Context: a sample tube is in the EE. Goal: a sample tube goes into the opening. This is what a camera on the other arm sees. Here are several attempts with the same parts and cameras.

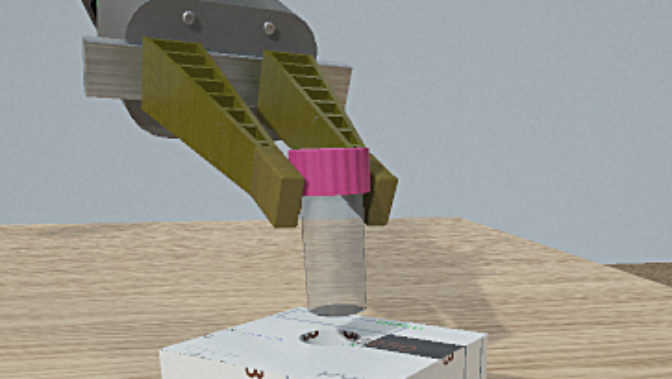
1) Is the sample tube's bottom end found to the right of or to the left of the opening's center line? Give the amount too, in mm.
right, 3 mm
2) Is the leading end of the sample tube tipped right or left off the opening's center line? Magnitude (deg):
right, 2°

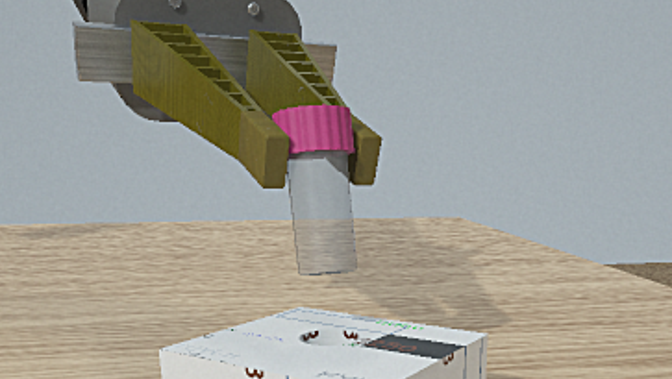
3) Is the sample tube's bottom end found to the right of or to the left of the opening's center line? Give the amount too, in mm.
0 mm
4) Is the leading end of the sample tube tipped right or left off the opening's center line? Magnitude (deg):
right, 4°

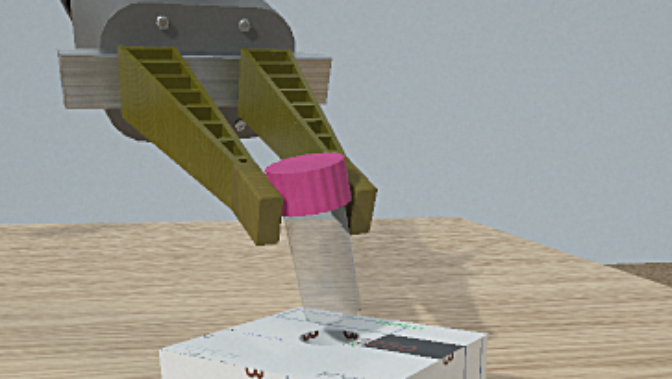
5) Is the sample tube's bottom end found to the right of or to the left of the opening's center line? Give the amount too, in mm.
right, 2 mm
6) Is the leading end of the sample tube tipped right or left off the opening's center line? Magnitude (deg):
right, 9°
